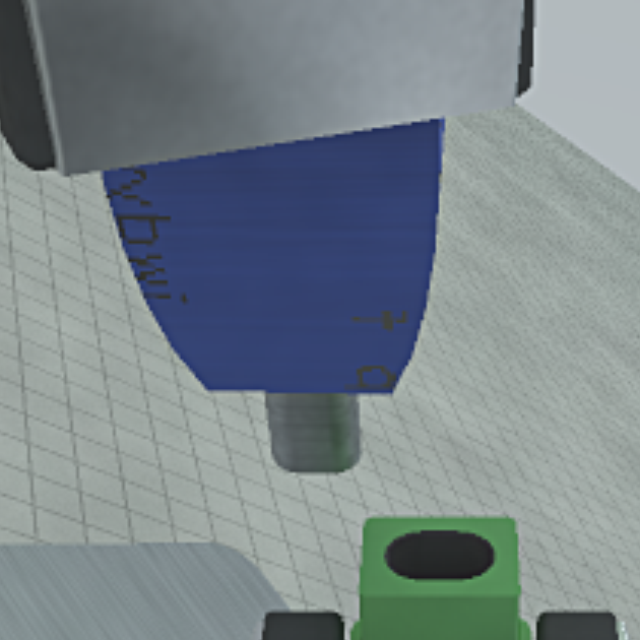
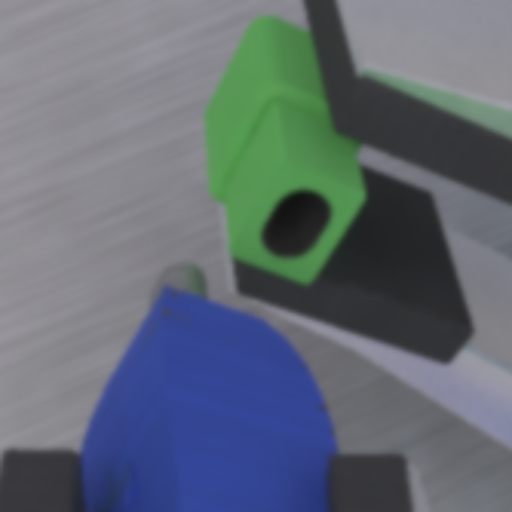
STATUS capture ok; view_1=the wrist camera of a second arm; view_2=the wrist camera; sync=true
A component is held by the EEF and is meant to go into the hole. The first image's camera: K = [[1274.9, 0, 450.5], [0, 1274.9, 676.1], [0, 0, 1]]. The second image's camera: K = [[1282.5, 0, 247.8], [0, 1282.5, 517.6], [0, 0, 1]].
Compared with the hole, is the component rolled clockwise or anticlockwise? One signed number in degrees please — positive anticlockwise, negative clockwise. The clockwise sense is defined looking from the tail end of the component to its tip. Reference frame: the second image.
-1.7
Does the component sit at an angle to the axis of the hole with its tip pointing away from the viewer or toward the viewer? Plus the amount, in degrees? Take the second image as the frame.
Toward, 1.4°
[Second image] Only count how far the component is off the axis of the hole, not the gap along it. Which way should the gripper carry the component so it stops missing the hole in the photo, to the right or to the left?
It should carry it to the right.
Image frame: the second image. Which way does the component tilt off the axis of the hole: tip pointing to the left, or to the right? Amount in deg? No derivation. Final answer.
Left, 2.7°
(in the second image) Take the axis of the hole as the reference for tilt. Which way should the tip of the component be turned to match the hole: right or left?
Right
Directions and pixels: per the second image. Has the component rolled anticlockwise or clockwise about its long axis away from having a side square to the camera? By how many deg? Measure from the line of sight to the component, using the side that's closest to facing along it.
Clockwise, 30.7°
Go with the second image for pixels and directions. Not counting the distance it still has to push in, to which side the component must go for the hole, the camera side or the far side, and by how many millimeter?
To the camera side, 4 mm.
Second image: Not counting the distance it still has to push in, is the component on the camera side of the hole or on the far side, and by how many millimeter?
On the far side, 4 mm.
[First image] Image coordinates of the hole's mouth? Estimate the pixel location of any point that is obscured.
(439, 555)
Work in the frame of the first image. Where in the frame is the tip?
(317, 456)
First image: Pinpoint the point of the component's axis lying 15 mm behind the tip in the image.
(299, 264)
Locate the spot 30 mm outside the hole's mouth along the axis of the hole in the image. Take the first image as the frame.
(436, 107)
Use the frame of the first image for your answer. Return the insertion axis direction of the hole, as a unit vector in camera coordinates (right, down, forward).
[0.00, 0.71, 0.70]
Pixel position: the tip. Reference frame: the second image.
(176, 288)
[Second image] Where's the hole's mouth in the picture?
(296, 224)
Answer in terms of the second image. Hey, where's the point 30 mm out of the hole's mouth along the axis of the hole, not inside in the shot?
(328, 464)
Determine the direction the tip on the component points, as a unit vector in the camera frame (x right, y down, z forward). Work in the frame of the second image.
[-0.10, -0.75, 0.65]
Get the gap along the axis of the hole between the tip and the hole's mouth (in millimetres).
3 mm
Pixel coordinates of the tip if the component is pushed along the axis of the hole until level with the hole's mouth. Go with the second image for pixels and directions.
(176, 269)
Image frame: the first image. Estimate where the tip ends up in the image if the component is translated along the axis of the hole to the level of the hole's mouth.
(320, 488)
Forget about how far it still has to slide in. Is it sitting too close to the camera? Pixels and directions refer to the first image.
No
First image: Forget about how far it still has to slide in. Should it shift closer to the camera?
Yes
